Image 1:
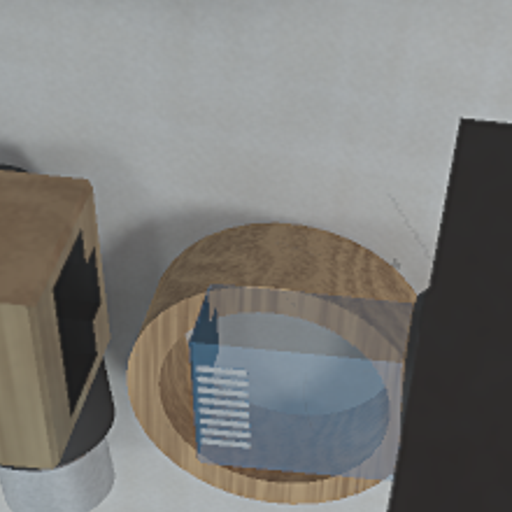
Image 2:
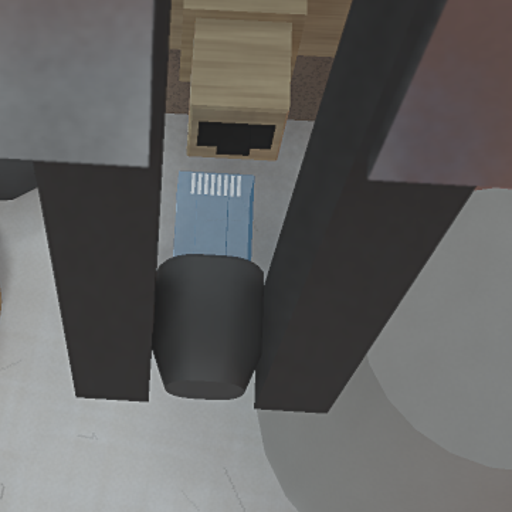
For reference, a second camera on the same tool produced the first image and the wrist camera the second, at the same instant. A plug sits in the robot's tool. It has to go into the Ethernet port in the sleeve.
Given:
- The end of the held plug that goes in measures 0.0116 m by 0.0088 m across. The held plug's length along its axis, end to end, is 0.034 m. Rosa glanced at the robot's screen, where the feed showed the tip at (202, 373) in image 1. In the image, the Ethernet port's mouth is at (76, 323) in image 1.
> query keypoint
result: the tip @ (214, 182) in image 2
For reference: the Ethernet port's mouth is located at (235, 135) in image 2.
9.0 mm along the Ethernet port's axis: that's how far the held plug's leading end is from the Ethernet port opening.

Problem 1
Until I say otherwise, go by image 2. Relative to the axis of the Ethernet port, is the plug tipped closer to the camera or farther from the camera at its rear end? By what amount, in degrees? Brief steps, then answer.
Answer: If it were straight, the plug would be seen about 60° from end-on
It's seen about 60° from end-on
Its rear end leans 60 - 60 = 0°
Final answer: 0°
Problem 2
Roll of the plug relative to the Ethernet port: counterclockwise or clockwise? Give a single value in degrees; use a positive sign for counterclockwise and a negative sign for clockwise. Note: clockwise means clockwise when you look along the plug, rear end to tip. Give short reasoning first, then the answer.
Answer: Across its tip, its midline runs from (177, 180) to (252, 185)
Matched to the Ethernet port, that would run from (177, 180) to (252, 184)
So it's rolled about 0°
Final answer: 0
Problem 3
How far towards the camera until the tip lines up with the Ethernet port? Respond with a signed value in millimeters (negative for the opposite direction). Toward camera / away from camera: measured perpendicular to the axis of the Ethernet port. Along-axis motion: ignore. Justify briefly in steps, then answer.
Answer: Image 2: tip at (214, 182), Ethernet port at (235, 135)
Image 1: tip at (202, 373), Ethernet port at (76, 323)
Let g be the gap along the axis, d the offset away from image 2's camera, and s the offset to the right in image 2
s ≈ -2.9 mm
In image 2 it looks 7.1 mm out along the axis: 0.84 g + 0.54 d + 0.01 s = 7.1
In image 1 it looks 2.7 mm across the axis (down is positive): -0.7 d - 0.71 s = 2.7
Solving: g = 9.1 mm, d = -0.9 mm
Final answer: -0.9
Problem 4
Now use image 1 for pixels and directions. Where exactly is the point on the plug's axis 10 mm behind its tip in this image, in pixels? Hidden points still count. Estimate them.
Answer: (340, 387)
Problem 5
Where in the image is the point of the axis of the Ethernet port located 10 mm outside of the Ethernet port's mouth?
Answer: (216, 337)
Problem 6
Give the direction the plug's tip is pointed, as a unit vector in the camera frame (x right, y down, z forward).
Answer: [-0.99, -0.10, -0.04]
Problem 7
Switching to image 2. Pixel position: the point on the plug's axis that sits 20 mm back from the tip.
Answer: (209, 301)
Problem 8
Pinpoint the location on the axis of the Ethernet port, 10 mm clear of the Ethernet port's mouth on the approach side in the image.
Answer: (233, 191)
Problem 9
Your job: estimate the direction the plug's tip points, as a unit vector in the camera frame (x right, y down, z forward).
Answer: [0.07, -0.96, 0.27]
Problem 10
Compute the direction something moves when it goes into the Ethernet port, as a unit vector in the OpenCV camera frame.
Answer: [0.07, -0.96, 0.27]
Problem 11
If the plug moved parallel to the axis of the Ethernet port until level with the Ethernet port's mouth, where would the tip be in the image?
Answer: (217, 132)
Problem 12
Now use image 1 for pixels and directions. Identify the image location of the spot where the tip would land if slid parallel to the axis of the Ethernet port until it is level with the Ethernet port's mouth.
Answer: (77, 361)
